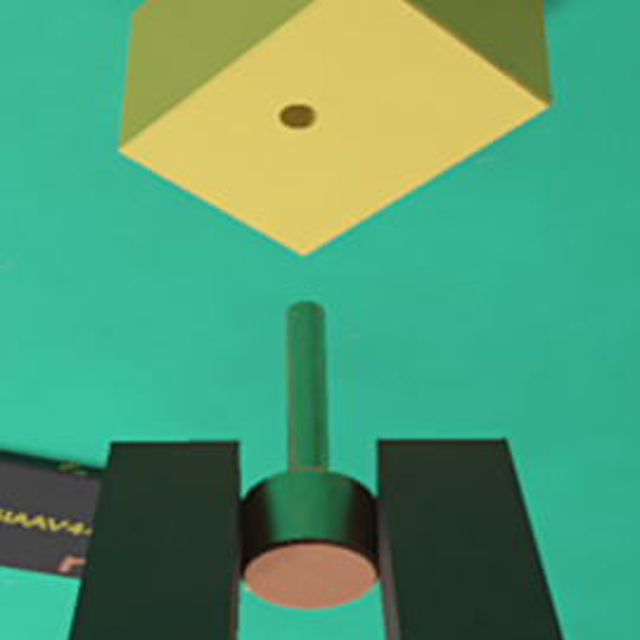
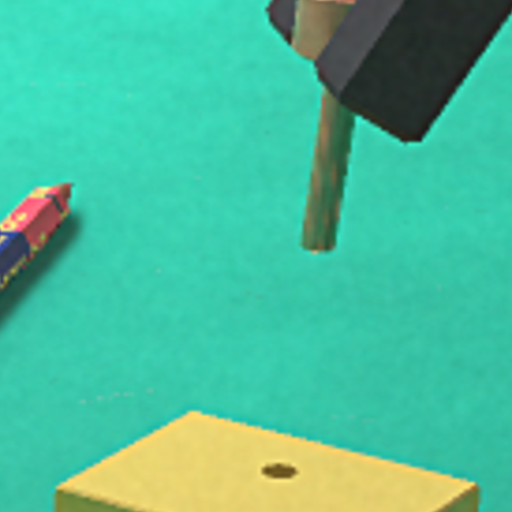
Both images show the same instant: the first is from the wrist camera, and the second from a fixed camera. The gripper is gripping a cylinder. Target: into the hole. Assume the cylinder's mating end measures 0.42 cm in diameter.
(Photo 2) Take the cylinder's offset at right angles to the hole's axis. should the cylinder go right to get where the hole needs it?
no

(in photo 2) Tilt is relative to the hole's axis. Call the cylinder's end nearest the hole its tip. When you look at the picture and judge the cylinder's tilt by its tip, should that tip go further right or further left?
The tip should go further right.

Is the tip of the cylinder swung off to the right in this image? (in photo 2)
No.
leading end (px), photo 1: [305, 311]
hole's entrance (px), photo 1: [298, 116]
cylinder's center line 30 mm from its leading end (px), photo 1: [309, 562]
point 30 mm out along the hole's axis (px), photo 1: [294, 330]
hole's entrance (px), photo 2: [279, 471]
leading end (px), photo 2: [317, 247]
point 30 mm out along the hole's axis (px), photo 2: [290, 242]
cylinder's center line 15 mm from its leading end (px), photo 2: [335, 127]
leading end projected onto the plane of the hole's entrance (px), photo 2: [305, 473]
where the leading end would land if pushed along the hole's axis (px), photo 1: [308, 99]

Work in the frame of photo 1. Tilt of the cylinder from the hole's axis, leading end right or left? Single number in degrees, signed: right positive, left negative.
-1
